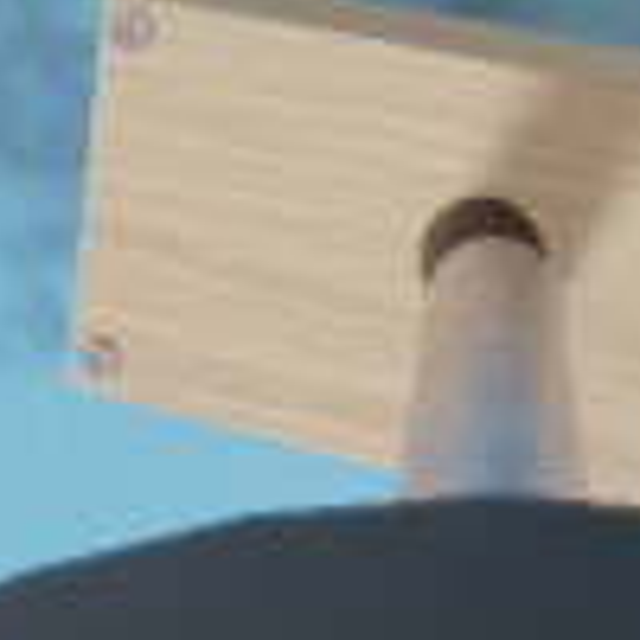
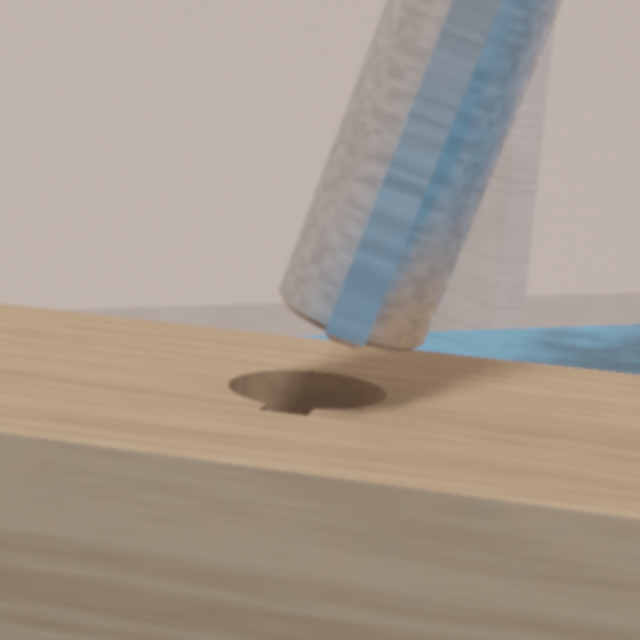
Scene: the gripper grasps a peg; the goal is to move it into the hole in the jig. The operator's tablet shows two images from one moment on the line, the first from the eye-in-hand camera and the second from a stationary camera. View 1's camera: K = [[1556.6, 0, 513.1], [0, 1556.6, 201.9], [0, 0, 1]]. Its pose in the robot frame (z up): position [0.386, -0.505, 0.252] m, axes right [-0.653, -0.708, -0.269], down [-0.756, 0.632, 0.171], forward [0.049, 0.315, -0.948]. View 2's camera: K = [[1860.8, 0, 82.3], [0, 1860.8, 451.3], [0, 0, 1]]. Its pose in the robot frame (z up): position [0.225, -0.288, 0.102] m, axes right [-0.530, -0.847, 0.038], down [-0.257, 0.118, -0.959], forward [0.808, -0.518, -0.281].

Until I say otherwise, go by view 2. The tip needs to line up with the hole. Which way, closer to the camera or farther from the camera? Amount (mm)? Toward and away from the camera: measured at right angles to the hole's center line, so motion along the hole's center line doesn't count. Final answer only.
farther, 3.4 mm
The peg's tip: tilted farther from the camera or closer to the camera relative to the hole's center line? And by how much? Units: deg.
farther, 3°
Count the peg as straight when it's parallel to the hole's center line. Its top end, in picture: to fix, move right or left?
left
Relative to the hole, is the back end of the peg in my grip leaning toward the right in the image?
Yes
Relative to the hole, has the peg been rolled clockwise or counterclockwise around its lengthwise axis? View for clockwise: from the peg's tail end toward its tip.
counterclockwise
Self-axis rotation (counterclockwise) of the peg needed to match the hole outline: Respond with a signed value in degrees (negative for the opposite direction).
-8
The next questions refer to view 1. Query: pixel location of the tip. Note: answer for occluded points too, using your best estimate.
(493, 301)
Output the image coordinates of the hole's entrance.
(482, 261)
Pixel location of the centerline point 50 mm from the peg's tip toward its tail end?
(493, 432)
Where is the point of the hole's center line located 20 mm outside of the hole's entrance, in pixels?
(437, 293)
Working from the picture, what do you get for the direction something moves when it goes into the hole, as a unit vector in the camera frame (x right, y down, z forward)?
[0.27, -0.17, 0.95]
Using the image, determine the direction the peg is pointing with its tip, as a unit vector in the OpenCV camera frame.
[-0.01, -0.21, 0.98]
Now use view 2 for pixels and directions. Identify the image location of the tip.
(348, 321)
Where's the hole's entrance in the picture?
(307, 389)
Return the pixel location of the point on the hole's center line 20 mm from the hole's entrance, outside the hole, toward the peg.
(319, 224)
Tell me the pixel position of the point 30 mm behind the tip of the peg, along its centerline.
(444, 76)
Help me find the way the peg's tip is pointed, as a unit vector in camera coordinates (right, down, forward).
[-0.31, 0.89, 0.35]
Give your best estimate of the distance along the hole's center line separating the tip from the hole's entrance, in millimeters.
9.3 mm
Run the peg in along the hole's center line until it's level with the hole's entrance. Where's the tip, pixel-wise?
(342, 398)
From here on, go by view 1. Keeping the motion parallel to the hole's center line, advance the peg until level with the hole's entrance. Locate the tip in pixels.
(512, 285)
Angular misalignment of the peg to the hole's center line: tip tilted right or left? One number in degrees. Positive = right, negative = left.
-16
